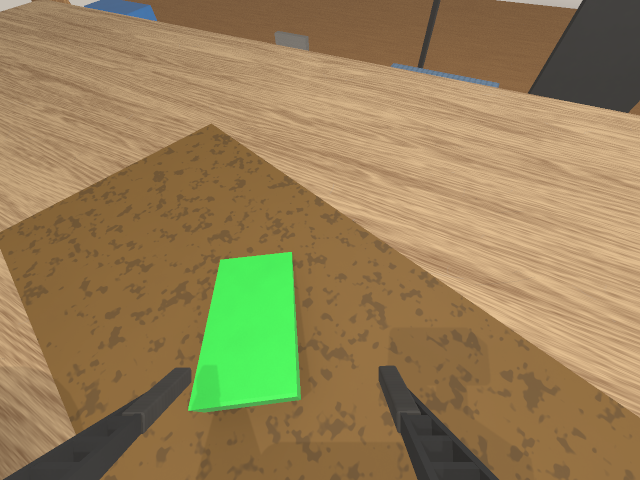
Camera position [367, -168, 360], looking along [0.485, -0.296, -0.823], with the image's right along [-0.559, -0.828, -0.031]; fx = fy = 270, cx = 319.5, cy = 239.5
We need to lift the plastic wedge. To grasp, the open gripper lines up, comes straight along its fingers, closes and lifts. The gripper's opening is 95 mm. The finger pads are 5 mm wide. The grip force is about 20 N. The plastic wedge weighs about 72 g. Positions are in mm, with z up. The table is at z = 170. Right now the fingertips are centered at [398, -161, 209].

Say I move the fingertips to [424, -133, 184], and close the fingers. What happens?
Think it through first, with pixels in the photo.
Open fingertips: [150, 369] and [307, 368]
Their height above the table: 14 mm
Way in: clear.
The fingers overlap it by 11 mm from their tips.
Width at the pads: 57 mm
Once gripped, the pads press on it head-on.
Weight: about 72 g
Center of mass: [252, 336]
The pads can hold that.
Answer: It's held firmly, and lifts cleanly.

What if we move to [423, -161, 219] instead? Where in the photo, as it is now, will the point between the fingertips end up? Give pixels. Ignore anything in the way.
[257, 326]

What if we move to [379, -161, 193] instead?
[306, 413]

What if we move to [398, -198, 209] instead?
[342, 332]

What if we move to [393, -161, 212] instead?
[288, 382]

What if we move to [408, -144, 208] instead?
[245, 378]

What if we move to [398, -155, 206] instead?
[275, 382]

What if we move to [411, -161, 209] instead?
[272, 351]
